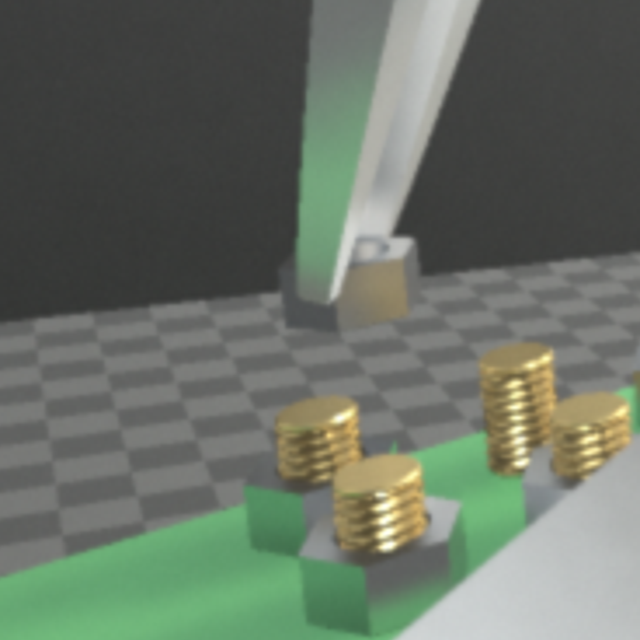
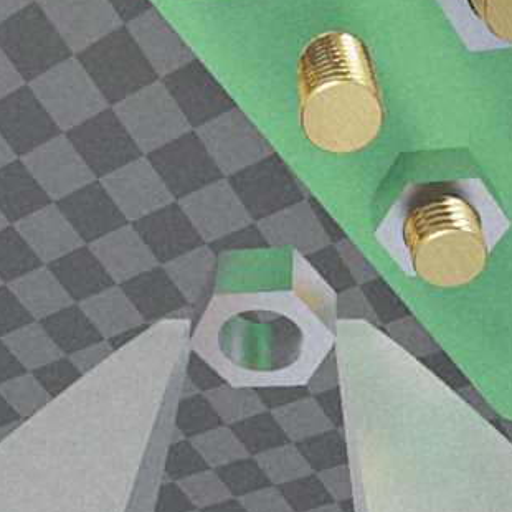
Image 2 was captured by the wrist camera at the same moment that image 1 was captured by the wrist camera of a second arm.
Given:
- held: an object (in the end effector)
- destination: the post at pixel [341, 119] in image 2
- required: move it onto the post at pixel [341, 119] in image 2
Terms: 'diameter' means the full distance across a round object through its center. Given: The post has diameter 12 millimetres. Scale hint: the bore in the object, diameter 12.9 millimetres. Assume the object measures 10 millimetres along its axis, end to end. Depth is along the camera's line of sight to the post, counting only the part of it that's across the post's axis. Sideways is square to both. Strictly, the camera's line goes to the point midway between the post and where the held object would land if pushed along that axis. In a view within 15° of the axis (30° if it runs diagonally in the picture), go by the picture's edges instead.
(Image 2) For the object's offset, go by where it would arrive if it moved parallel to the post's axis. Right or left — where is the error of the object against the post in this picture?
Left

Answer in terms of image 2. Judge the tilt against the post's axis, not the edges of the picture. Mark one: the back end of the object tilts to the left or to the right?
left

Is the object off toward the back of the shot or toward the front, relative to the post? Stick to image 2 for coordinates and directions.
Toward the back

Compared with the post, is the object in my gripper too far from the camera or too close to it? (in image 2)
It's too far from the camera.

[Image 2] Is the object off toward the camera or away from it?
away
